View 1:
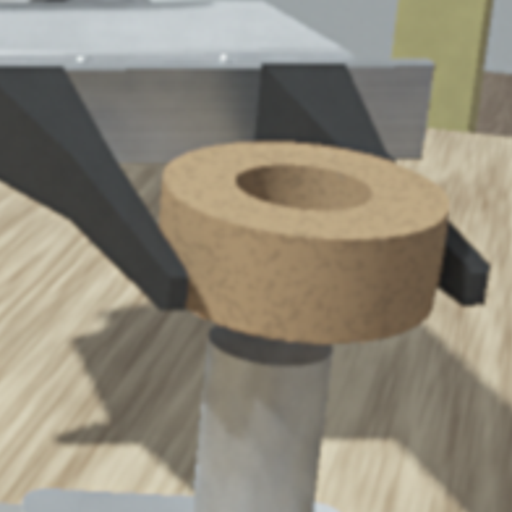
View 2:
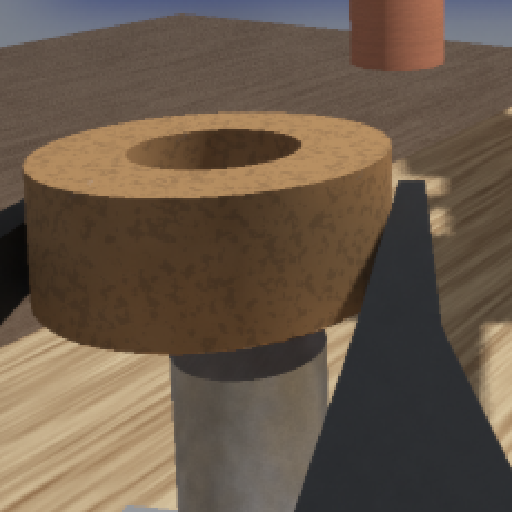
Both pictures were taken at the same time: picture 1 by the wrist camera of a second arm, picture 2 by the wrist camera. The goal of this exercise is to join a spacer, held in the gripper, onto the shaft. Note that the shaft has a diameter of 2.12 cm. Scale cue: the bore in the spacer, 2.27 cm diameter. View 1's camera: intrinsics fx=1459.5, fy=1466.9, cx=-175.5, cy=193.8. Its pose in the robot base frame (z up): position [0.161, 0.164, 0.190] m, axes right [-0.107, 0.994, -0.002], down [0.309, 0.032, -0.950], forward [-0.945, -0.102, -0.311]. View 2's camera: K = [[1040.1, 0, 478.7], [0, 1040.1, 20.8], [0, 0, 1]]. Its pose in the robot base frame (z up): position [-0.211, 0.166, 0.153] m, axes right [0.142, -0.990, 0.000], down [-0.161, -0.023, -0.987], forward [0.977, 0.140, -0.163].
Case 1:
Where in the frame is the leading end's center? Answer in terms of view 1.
[290, 284]

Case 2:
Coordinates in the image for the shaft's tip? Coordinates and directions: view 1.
[269, 341]

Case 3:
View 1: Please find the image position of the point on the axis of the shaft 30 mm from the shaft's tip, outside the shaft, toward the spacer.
[286, 177]

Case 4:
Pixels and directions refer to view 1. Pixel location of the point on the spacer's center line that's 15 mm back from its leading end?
[300, 204]

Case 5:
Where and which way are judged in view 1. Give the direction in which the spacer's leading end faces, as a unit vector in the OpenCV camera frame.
[0.00, 0.94, 0.35]

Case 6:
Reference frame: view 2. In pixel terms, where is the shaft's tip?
[249, 342]

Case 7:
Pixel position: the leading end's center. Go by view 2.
[219, 280]

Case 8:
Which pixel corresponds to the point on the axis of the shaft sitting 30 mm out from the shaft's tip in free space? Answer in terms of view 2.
[241, 132]

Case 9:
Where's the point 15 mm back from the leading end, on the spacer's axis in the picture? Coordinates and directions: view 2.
[215, 171]

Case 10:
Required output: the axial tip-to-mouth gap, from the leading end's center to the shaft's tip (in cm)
1.0 cm

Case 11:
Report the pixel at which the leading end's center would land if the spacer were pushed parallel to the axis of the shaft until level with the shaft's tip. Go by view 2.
[222, 348]

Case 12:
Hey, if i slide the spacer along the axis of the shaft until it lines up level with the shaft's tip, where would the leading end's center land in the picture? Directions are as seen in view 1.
[285, 336]

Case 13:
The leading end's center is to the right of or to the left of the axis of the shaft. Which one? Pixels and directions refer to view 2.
Left

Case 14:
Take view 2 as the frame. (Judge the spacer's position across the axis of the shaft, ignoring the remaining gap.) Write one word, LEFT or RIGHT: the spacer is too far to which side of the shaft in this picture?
LEFT

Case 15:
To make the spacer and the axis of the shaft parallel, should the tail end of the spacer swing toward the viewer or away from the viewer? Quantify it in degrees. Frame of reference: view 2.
Toward, 3°

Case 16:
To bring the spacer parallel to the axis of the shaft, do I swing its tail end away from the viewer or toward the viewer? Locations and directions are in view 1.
Away

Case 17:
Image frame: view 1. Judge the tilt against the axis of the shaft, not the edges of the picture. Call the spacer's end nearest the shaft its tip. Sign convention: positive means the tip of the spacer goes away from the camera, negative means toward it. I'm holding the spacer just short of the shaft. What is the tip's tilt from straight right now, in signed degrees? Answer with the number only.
2

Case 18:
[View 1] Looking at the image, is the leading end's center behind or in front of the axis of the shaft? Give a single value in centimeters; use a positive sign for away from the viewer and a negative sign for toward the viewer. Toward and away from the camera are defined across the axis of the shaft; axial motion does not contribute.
+0.3

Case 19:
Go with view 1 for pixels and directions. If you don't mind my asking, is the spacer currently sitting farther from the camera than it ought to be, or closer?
farther
